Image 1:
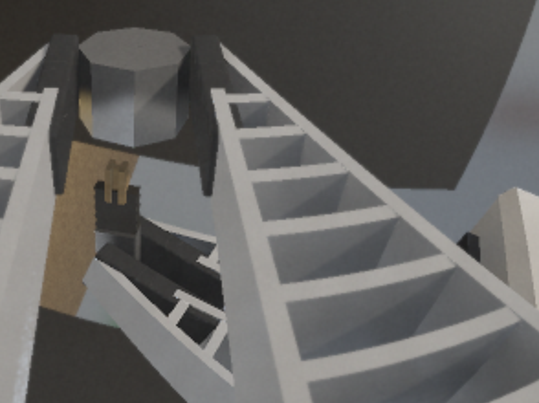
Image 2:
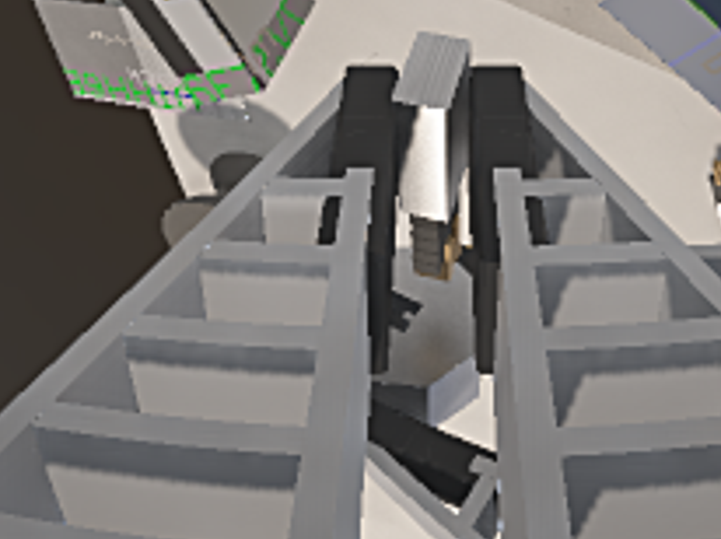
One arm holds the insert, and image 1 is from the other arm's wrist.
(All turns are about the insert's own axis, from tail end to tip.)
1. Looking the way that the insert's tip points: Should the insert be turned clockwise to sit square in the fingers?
no

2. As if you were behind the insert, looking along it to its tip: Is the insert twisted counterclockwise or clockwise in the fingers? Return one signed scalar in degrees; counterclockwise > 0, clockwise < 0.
-16

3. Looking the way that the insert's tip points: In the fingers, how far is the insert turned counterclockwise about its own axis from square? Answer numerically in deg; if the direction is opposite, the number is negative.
-16

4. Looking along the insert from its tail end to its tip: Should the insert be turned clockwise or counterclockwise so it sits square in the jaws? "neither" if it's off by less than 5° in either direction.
counterclockwise

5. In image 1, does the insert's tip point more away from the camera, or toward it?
toward
